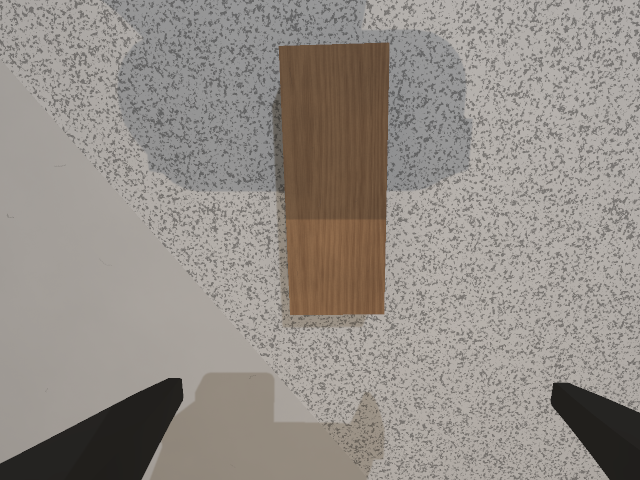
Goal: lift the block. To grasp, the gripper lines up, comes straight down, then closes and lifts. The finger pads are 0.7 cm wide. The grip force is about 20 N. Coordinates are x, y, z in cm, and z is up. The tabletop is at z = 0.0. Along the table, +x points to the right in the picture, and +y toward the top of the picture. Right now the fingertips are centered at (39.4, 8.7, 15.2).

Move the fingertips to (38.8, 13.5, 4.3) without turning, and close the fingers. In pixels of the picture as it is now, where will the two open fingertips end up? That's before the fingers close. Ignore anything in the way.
(242, 188) and (430, 187)

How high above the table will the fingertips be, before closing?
4.3 cm

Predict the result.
The fingers miss it, and close on air.

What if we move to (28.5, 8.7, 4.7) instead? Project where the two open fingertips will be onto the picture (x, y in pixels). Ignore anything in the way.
(68, 271) and (245, 272)

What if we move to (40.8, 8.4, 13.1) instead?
(246, 358) and (554, 361)

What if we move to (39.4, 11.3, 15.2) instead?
(174, 301) and (565, 303)

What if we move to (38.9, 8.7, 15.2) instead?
(162, 387) and (531, 391)

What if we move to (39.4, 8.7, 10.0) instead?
(231, 312) and (476, 313)

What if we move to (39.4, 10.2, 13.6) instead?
(198, 315) and (527, 317)

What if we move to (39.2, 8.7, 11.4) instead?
(215, 326) and (484, 328)
